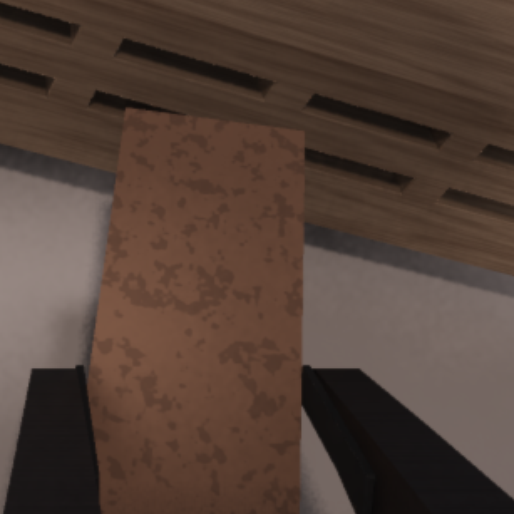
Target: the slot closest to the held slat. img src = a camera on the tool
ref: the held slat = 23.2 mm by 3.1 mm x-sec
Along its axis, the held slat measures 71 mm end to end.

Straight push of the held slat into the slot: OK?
Not yet. Tilt the held slat's rear end 14° right and 11° toward the camera, pivoting on its tip. Turn it 19° clockwise, as seen from its rear end. Move the held slat 0.7 mm left and 0.8 mm away from the camera. Then guide it straight in.
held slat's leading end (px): [212, 124]
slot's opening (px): [195, 70]
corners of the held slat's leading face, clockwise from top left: [125, 106], [305, 130], [300, 143], [124, 119]
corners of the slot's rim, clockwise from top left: [123, 39], [275, 83], [263, 100], [114, 57]
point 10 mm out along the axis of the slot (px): [205, 117]
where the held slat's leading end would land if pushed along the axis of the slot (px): [199, 65]
